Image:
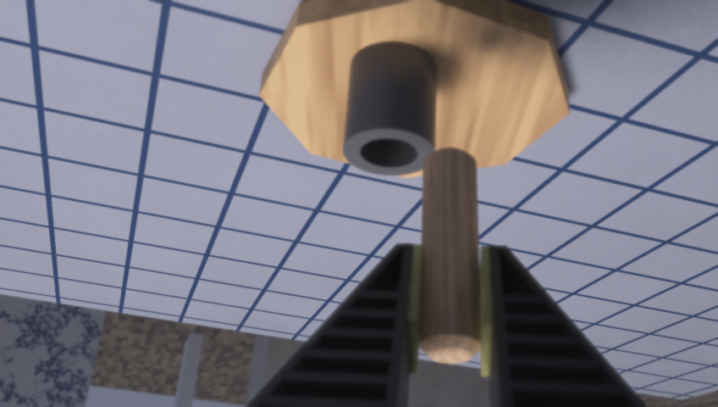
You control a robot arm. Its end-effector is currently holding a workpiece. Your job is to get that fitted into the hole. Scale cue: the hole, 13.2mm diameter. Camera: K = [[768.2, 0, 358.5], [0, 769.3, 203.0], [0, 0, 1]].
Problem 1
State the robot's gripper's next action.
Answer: Swing the workpiece's rear end 6° away from the camera, pivoting on its tip. Move the workpiece 13.2 mm left and 11.4 mm away from the camera. Then push it straight in.
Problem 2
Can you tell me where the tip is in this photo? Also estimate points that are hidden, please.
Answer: (449, 158)
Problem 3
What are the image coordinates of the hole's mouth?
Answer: (388, 153)
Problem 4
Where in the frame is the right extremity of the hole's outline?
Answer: (417, 154)
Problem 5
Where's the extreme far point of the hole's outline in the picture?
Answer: (389, 167)
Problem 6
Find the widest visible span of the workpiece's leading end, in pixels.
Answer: 37
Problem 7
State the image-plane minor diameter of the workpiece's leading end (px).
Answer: 21
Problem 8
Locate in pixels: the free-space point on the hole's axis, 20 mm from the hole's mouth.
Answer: (384, 233)
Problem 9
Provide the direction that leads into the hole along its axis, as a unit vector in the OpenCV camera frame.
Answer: [0.07, -0.89, 0.44]
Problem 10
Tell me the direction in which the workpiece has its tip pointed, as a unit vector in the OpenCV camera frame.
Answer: [0.06, -0.85, 0.53]
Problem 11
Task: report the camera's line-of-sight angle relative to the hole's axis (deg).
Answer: 60
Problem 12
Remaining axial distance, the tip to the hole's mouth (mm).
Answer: 7.3 mm
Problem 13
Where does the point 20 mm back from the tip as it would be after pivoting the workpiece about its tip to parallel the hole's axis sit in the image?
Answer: (448, 246)
